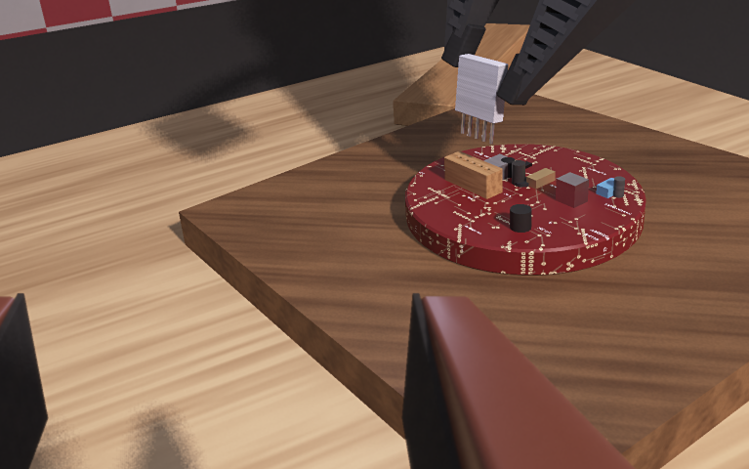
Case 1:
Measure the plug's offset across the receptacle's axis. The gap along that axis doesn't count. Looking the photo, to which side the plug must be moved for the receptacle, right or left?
Left

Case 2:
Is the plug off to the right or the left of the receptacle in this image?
The right

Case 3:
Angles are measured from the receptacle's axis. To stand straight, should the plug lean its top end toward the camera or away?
toward

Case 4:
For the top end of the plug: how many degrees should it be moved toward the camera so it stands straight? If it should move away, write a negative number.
+5.6°

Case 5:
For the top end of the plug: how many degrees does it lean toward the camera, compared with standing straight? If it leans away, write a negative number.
-5.6°

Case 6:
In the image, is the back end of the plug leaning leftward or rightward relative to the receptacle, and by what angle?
Rightward, 5.2°
